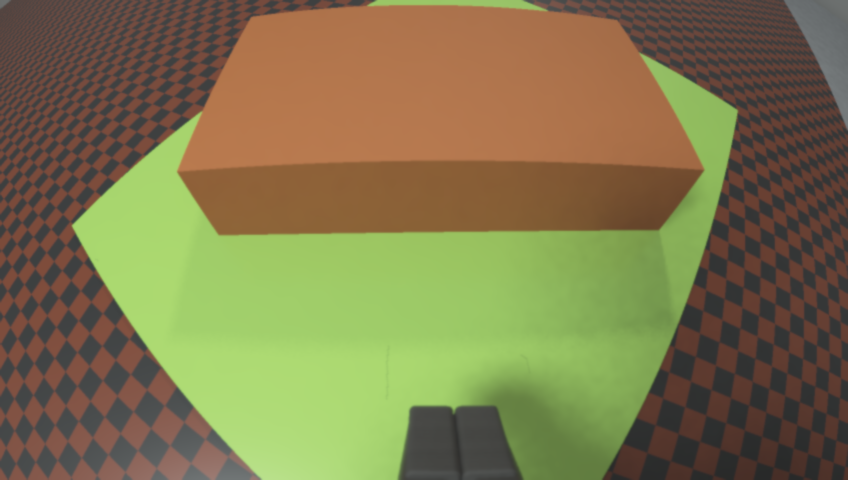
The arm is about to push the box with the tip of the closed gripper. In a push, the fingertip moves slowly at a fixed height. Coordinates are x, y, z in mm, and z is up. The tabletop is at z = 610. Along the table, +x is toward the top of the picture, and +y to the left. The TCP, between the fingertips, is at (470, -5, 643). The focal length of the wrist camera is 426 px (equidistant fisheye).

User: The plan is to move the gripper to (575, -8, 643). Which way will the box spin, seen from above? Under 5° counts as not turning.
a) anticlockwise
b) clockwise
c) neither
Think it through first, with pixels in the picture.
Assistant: The push goes from (452, 429) to (449, 110).
In the picture, it goes mostly up.
The center of mass is at (442, 102). Projected to the push's height, it's at (444, 76).
The push's line passes through the center of mass.
Pushing up, through the center of mass, slides it with almost no turn.
Answer: c
